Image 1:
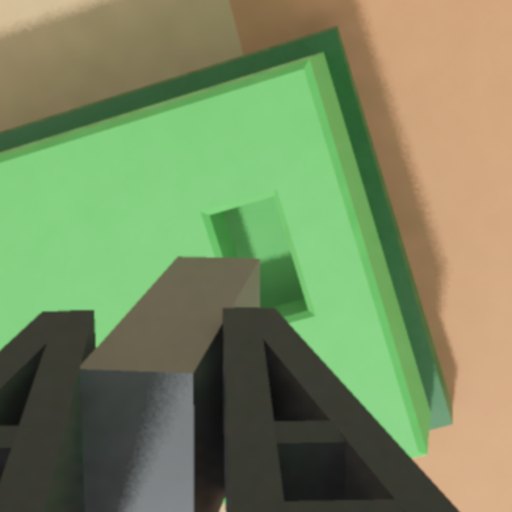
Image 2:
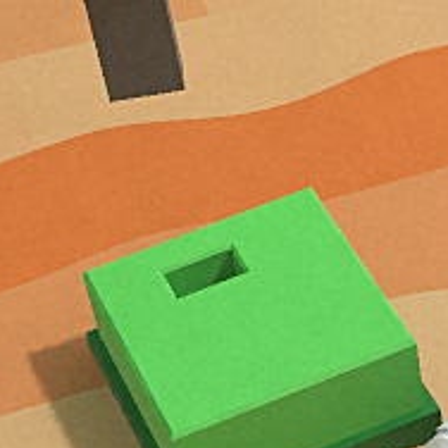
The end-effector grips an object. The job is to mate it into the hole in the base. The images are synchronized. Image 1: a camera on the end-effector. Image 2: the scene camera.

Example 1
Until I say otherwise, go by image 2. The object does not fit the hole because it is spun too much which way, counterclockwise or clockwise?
clockwise
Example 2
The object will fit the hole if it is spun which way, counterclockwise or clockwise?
counterclockwise
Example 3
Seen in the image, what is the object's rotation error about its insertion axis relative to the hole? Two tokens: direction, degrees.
clockwise 18
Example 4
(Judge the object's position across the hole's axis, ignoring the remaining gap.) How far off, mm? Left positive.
3 mm
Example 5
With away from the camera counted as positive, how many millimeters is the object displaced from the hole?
3 mm
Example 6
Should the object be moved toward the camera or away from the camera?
toward the camera
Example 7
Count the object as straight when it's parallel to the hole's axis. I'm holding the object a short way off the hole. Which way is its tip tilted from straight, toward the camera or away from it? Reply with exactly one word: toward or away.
toward
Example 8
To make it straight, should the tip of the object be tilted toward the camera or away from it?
The tip should be tilted 2° away from the camera.
